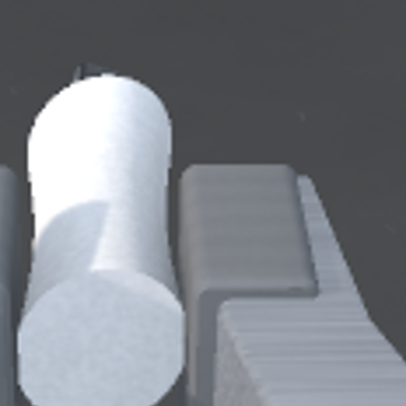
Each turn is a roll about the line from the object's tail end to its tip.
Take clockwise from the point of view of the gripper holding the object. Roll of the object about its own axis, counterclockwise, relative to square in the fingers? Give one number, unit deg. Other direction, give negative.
-19
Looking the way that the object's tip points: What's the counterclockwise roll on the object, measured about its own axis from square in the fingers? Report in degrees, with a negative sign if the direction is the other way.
-19
